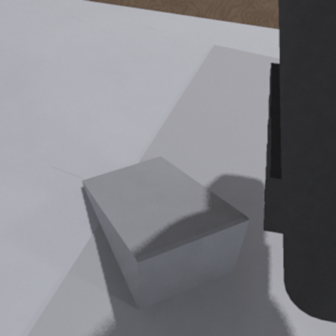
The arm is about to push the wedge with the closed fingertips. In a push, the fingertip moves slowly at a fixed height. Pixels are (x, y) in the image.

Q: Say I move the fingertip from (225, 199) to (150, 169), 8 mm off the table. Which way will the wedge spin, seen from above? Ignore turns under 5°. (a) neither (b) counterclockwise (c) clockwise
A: b
